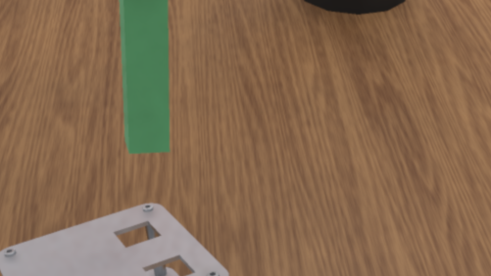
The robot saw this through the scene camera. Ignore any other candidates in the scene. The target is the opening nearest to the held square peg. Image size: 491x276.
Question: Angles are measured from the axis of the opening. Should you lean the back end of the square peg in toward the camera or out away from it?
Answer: toward

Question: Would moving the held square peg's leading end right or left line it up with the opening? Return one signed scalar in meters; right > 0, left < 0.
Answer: -0.009

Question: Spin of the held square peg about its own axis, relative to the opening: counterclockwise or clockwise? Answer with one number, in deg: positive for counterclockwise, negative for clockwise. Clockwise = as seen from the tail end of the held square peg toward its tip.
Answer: -13.3

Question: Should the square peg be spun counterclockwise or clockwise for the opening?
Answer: Counterclockwise

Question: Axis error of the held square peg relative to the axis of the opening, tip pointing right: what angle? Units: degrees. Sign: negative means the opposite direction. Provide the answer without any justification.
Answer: -8.7

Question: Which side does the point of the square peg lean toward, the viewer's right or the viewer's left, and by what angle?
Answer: The viewer's left, 8.7°

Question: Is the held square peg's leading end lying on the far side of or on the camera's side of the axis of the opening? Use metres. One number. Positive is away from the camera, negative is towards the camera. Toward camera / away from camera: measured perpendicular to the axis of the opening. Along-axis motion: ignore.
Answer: -0.003

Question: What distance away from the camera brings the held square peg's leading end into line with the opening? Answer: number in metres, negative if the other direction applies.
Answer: 0.003

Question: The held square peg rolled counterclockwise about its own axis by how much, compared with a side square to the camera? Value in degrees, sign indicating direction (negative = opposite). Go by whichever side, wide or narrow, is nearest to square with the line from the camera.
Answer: 7.0

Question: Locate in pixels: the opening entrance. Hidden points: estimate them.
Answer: [137, 233]

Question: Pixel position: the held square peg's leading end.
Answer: [146, 146]

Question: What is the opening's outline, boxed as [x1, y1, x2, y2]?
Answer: [113, 220, 161, 247]

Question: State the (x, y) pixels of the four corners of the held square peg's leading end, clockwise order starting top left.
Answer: [124, 140], [163, 138], [169, 151], [129, 153]

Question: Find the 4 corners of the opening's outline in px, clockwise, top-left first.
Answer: [113, 232], [147, 220], [161, 235], [125, 247]

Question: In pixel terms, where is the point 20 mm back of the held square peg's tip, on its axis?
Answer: [145, 87]

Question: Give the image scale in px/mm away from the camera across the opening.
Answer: 1.3

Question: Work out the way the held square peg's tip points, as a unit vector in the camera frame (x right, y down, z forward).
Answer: [-0.05, 0.89, 0.46]

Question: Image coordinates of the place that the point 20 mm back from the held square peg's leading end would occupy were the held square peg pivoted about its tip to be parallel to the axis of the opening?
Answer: [136, 89]

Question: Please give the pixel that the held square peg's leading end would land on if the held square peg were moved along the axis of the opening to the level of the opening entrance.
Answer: [163, 233]

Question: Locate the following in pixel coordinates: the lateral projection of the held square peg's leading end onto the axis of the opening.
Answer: [119, 147]
